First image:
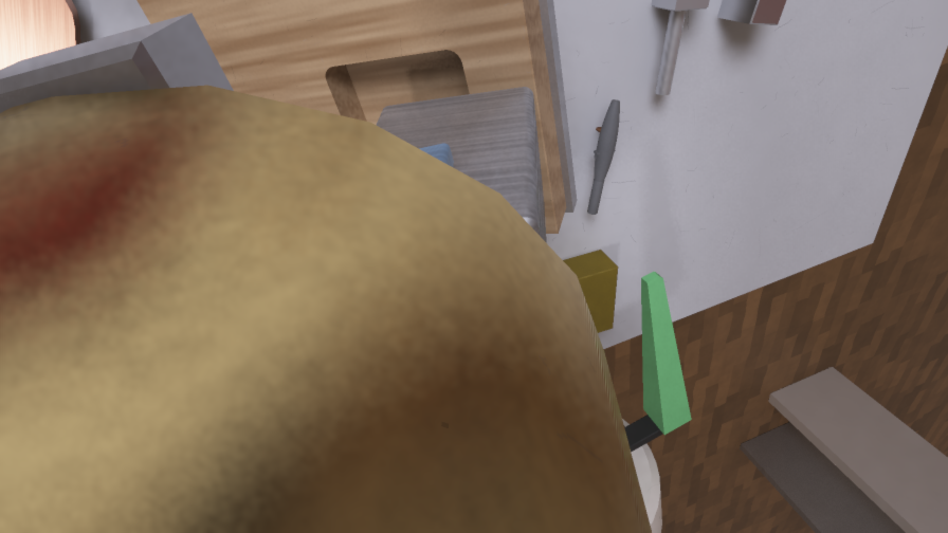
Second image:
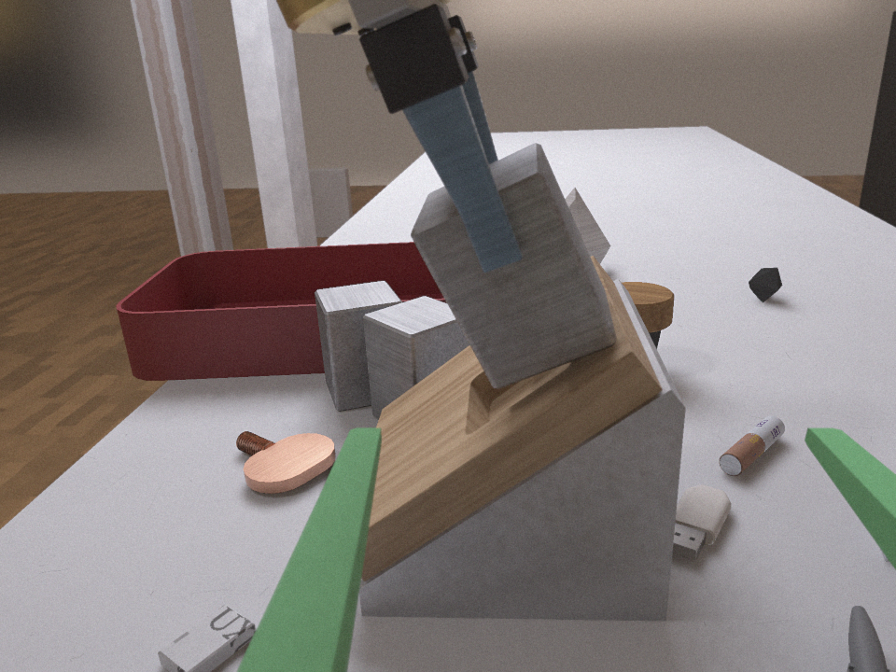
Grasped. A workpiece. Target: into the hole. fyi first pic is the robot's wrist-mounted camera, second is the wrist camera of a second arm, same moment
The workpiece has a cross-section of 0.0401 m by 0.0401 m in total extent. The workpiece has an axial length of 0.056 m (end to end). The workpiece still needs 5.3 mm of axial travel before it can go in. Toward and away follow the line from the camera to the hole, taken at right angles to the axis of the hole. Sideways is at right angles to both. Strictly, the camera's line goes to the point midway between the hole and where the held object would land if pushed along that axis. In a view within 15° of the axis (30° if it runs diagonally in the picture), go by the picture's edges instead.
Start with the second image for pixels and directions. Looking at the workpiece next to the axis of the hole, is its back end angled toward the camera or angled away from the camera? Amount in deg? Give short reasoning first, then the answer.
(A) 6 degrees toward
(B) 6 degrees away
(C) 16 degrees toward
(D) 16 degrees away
Leading end at (552, 339)
20 mm back along its center line: (527, 287)
If it were straight, that would be at (514, 293)
The difference has a component of 1.9 px toward the camera
At about 0.85 px/mm, that's 1.9 / 0.85 = 2.2 mm
Its back end leans asin(2.2 / 20) = 6° that way, so its leading end points away from the camera
Answer: A

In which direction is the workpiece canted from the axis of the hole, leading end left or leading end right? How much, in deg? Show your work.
Leading end at (552, 339)
20 mm back along its center line: (527, 287)
If it were straight, that would be at (514, 293)
The difference has a component of 13.4 px right
At about 3.22 px/mm, that's 13.4 / 3.22 = 4.2 mm
Its back end leans asin(4.2 / 20) = 12° that way, so its leading end points left
Answer: 12 degrees left

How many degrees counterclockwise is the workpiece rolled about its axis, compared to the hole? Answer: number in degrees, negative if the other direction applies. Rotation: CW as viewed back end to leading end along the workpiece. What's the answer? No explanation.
-4

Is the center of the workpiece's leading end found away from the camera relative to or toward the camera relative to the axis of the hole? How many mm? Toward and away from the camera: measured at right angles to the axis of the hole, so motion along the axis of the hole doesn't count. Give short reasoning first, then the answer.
The second image: leading end at (552, 339), hole at (516, 373)
The first image: leading end at (468, 161), hole at (409, 132)
Let g be the gap along the axis, d the offset away from the second image's camera, and s the offset to the right in the second image
s ≈ 16.3 mm
In the second image it looks 0.7 mm out along the axis: 0.94 g + 0.34 d - 0.01 s = 0.7
In the first image it looks 17.5 mm across the axis (right is positive): -0.92 d + 0.4 s = 17.5
Solving: g = 5.2 mm, d = -11.9 mm
Answer: 11.9 mm toward

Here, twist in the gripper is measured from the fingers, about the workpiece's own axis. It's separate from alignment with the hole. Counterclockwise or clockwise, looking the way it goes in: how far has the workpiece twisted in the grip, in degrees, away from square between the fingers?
clockwise, 3 degrees

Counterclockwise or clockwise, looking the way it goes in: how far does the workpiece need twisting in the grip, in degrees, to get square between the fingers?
counterclockwise, 3 degrees
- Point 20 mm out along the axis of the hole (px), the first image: (380, 166)
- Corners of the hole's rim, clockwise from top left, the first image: (321, 68), (458, 47), (492, 191), (373, 195)
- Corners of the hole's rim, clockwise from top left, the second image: (470, 380), (563, 314), (573, 363), (464, 438)
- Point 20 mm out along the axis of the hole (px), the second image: (479, 330)
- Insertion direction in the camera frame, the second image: [0.64, 0.73, 0.26]
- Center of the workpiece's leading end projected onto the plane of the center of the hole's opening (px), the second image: (562, 351)
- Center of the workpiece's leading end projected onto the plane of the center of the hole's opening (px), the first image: (474, 152)
